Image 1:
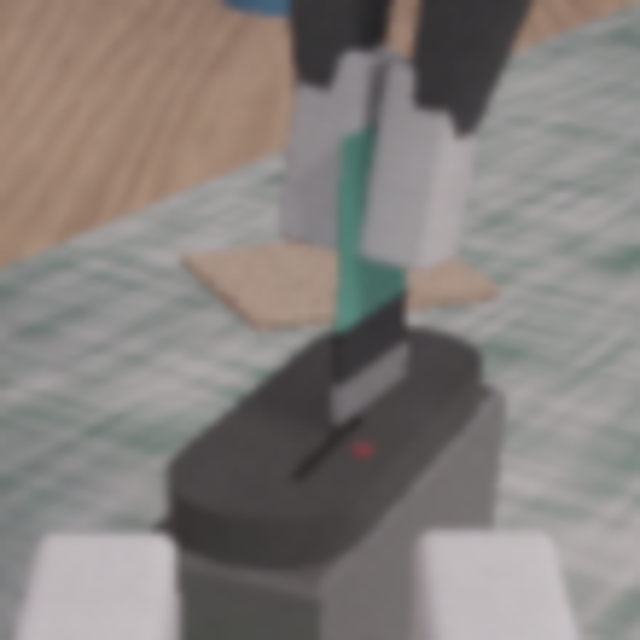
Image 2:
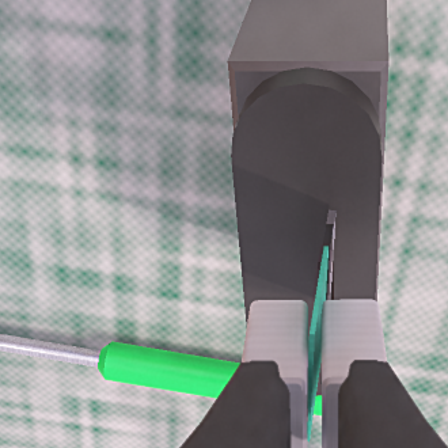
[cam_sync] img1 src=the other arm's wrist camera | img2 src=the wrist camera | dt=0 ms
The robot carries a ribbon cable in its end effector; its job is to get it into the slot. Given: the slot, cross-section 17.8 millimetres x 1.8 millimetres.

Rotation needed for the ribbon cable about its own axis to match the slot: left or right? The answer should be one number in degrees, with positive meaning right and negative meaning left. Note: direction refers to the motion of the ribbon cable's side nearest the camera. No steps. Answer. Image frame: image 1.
3
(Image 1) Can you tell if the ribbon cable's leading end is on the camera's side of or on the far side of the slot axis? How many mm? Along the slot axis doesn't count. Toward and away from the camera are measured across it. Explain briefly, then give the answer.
Image 1: tip at [368, 398], slot at [326, 445]
Image 2: tip at [329, 261], slot at [326, 310]
Let g be the gap along the axis, d the offset away from image 1's camera, and s the offset to the right in image 1
s ≈ 4.3 mm
In image 1 it looks 5.2 mm out along the axis: 0.91 g + 0.42 d - 0.01 s = 5.2
In image 2 it looks -7.3 mm out along the axis: 0.61 g - 0.72 d - 0.33 s = -7.3
Solving: g = 1.4 mm, d = 9.4 mm
Answer: far side, 9.4 mm
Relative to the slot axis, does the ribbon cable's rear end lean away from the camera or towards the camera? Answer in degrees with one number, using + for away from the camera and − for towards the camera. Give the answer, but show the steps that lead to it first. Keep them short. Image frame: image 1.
If it were straight, the ribbon cable would be seen about 67° from end-on
It's seen about 70° from end-on
Its rear end leans 70 - 67 = 3° away from the camera, so its tip points towards the camera
Answer: 3
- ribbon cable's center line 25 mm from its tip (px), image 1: [377, 164]
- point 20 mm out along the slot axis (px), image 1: [334, 258]
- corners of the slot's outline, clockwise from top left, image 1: [283, 476], [350, 412], [366, 415], [299, 480]
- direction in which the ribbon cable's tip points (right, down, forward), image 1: [-0.01, 0.88, 0.47]
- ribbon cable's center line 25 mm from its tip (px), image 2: [312, 368]
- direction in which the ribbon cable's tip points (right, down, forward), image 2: [0.11, -0.62, 0.78]
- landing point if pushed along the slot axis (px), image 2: [329, 256]
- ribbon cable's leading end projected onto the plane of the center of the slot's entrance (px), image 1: [368, 410]
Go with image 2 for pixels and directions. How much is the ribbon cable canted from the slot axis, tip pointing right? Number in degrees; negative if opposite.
2
